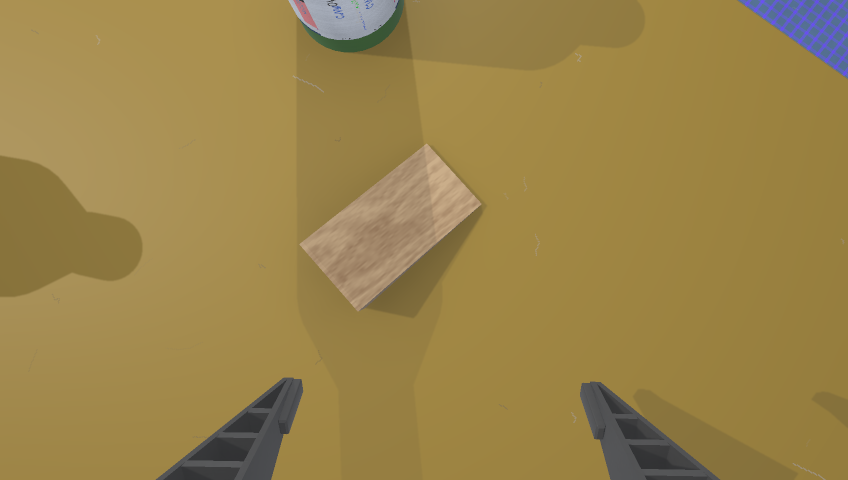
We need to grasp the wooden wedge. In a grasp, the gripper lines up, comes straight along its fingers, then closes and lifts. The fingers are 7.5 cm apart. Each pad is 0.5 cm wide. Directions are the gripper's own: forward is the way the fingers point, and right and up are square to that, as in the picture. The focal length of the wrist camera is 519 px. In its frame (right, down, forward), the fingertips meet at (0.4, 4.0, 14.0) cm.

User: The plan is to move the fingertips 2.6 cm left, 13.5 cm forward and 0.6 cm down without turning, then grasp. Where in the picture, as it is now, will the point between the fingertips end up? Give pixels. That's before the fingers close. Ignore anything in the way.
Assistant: (389, 209)

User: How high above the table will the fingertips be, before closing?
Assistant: 0.7 cm

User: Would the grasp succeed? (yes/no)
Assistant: no

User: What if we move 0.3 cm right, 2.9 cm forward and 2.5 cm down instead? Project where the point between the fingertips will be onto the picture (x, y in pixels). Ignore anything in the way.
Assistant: (450, 382)

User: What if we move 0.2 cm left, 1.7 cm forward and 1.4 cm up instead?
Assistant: (435, 308)

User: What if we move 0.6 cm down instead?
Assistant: (440, 402)

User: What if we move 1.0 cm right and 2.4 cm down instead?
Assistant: (473, 451)

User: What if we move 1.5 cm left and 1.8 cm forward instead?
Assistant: (391, 344)

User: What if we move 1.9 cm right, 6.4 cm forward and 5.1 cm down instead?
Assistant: (485, 374)
